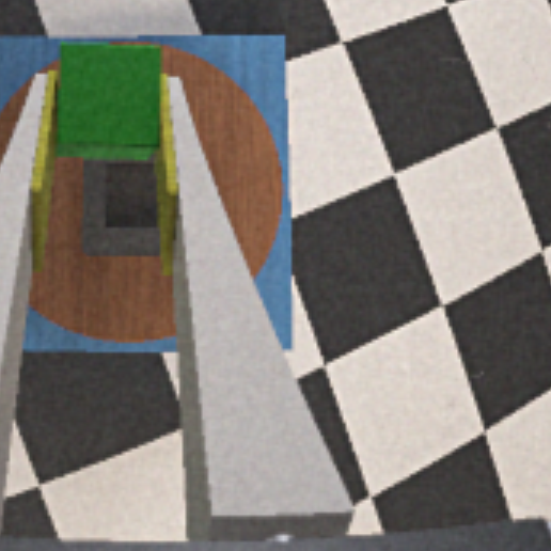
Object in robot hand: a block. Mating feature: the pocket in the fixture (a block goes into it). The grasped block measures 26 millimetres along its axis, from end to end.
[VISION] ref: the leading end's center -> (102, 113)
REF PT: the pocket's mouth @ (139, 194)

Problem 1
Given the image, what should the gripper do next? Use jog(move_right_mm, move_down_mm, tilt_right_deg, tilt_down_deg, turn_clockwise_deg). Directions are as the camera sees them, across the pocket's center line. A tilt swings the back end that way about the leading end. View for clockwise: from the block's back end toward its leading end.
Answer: jog(7.3, 5.7, -5, -5, -1)
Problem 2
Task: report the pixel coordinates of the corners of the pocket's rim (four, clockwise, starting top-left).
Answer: (106, 162), (172, 162), (172, 227), (106, 227)
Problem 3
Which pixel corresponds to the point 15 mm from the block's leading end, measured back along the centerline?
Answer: (106, 103)
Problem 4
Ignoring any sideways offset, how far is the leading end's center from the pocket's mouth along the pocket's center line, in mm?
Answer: Hard to tell from nearly end-on: probably 70 to 98 mm. A side view would settle it.
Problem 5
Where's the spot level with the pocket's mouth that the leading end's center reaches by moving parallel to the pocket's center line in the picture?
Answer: (113, 175)
